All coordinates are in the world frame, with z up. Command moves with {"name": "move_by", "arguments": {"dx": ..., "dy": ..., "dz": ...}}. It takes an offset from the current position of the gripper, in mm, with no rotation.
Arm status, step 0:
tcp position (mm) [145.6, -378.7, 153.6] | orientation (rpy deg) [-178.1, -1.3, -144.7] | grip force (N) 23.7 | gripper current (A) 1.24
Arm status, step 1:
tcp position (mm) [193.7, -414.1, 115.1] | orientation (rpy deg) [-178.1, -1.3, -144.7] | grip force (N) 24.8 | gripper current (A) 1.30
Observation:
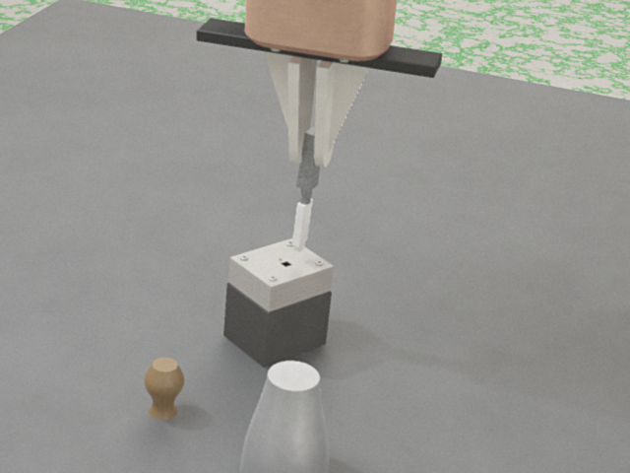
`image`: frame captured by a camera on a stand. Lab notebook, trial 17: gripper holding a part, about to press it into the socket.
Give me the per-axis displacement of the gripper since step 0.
[48.1, -35.4, -38.5]

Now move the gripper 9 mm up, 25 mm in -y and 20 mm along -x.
{"name": "move_by", "arguments": {"dx": -20.0, "dy": -25.0, "dz": 9.0}}

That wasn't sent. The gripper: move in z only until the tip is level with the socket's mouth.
{"name": "move_by", "arguments": {"dx": 0.0, "dy": 0.0, "dz": -7.2}}
